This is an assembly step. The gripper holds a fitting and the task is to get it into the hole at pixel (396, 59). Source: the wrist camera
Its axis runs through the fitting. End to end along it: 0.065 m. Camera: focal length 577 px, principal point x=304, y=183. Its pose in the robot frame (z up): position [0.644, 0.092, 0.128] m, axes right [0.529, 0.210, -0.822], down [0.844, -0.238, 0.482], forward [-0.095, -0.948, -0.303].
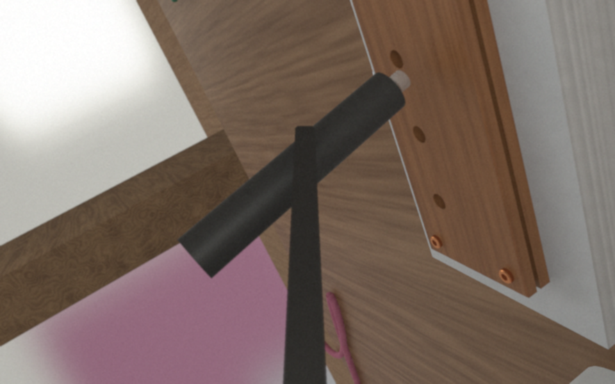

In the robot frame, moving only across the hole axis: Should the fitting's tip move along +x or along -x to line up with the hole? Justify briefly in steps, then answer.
Move toward the bottom of the picture ≈ -4.8 mm, along [0.98, -0.20, 0.00]
Move to the far side ≈ 7.7 mm, along [-0.20, -0.98, 0.00]
x: -4.8 × 0.98 + 7.7 × -0.2 = -6.2 mm
Answer: -x
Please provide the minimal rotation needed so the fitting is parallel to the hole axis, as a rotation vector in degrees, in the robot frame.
[-7, -10, 0]
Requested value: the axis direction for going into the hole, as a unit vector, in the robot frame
[0.00, 0.00, -1.00]
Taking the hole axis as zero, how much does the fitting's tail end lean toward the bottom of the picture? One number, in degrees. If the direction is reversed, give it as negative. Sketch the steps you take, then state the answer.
Tip at x=403, y=77
50 mm back along its center line: x=246, y=213
If it were straight, that would be at x=224, y=177
The difference has a component of 44.2 px toward the bottom of the picture
At about 4.56 px/mm, that's 44.2 / 4.56 = 9.7 mm
Its tail end leans asin(9.7 / 50) = 11° that way, so its tip points toward the top of the picture
Answer: 11
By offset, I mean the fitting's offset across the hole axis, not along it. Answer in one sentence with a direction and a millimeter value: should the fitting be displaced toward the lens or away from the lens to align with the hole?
It should be displaced 7.7 mm away from the lens.
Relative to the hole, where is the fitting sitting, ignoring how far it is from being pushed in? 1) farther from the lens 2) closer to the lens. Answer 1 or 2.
2
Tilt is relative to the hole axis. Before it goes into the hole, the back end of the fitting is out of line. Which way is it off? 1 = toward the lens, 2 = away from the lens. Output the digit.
2
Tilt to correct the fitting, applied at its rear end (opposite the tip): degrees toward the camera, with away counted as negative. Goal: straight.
5°
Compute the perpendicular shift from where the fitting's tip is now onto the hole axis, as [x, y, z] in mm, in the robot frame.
[-6.3, -6.6, 0.0]
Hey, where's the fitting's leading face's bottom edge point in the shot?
x=409, y=85
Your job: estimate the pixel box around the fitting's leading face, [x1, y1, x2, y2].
[396, 69, 410, 85]
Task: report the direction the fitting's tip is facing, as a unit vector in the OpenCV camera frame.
[0.74, -0.65, 0.20]
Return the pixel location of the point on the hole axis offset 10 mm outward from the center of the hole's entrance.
x=365, y=76
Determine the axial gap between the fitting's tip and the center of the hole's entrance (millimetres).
5.2
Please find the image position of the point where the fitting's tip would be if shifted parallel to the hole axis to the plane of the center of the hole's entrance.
x=419, y=68
